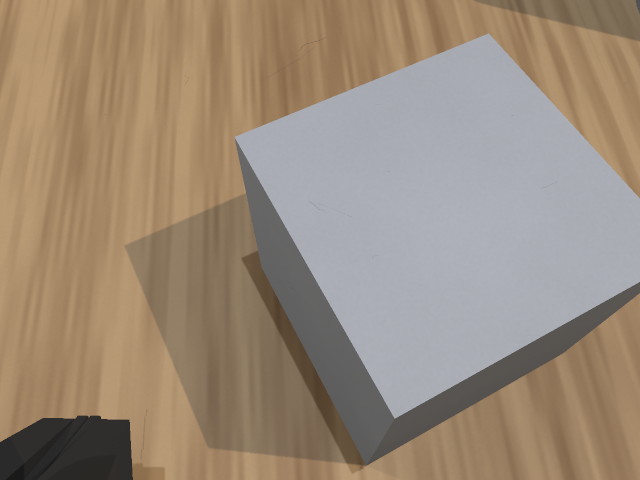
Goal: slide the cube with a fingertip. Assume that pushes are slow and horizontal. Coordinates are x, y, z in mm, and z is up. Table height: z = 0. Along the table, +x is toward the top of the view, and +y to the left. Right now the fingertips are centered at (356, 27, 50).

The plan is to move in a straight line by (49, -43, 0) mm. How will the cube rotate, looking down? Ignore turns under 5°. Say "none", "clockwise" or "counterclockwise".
clockwise

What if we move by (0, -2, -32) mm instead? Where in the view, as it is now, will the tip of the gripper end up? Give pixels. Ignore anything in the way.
(148, 475)

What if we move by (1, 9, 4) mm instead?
(35, 450)
